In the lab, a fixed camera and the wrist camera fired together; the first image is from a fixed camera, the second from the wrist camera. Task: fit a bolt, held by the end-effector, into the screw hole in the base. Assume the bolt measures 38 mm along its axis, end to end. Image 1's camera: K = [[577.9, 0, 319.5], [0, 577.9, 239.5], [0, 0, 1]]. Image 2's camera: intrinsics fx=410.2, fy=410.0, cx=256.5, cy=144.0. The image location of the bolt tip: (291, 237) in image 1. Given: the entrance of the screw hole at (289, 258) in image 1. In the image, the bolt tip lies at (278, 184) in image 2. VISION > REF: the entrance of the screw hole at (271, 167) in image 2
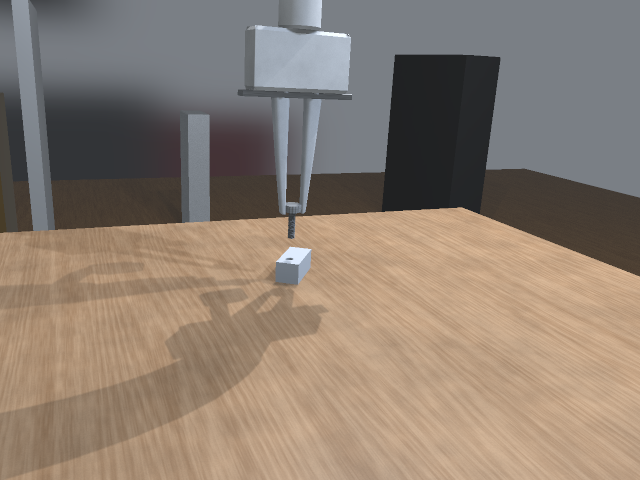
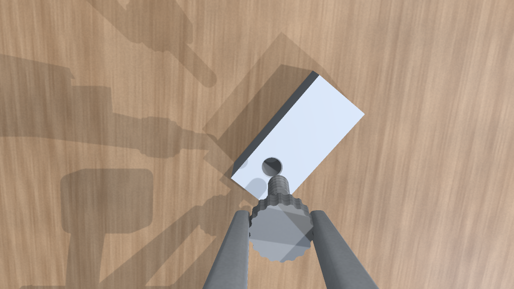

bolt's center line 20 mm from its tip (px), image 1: (291, 220)
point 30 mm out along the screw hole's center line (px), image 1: (290, 232)
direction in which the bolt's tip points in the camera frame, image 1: [-0.05, 0.95, 0.32]
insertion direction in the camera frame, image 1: [-0.05, 0.96, 0.29]
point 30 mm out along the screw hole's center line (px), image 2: (273, 192)
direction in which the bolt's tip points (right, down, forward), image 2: [0.03, -0.29, 0.96]
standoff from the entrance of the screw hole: 23.7 mm
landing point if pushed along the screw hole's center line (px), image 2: (276, 165)
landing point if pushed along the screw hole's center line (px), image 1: (290, 258)

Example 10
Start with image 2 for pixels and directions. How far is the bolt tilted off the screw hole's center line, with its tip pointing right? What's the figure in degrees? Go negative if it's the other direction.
+1

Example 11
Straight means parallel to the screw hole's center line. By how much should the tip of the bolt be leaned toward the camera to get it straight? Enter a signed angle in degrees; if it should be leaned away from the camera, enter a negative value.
-2°

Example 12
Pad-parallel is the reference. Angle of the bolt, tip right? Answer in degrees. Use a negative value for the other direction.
+2
